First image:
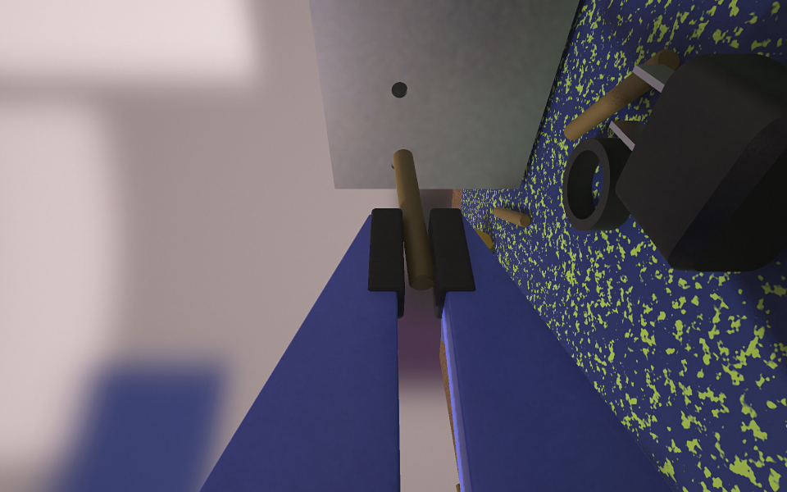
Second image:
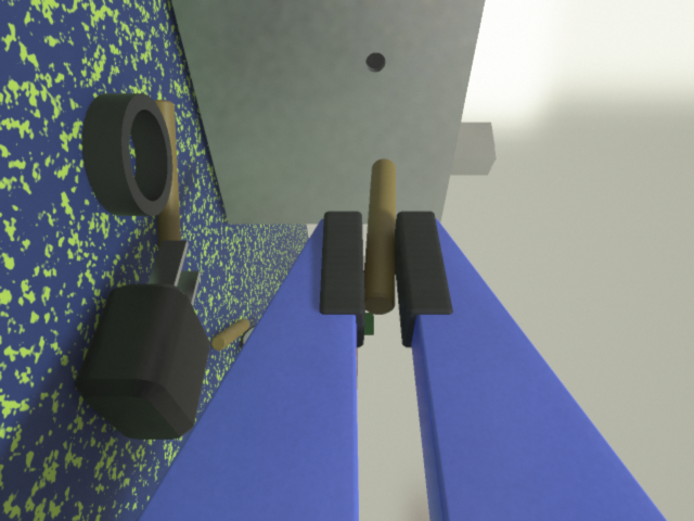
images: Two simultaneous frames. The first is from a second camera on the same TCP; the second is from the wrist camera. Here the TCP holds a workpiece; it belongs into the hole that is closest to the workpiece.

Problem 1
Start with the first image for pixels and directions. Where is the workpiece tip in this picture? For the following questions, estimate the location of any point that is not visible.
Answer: [402, 156]
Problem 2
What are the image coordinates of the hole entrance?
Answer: [399, 90]
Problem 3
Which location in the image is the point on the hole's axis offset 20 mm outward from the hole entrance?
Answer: [400, 115]
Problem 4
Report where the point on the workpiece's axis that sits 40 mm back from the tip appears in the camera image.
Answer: [420, 268]
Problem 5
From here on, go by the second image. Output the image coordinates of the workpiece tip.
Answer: [383, 168]
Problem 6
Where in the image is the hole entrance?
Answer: [375, 62]
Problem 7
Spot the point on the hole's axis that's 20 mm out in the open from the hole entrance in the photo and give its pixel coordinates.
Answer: [378, 94]
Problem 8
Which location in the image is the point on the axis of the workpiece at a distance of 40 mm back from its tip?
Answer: [379, 287]
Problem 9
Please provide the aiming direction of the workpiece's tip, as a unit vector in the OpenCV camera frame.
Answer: [0.08, -0.69, 0.72]
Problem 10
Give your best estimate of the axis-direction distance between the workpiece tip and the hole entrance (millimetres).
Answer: 50.2 mm
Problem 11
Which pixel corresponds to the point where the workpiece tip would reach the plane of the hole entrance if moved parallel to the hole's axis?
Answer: [375, 72]
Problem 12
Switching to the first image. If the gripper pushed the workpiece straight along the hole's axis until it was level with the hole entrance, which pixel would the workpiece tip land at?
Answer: [399, 81]
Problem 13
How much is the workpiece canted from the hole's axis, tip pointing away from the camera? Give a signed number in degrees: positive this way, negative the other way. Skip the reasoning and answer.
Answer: -4
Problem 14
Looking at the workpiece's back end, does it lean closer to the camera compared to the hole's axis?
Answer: No
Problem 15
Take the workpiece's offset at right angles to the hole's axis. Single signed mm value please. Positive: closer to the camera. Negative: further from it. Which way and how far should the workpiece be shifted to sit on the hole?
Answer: -3.3
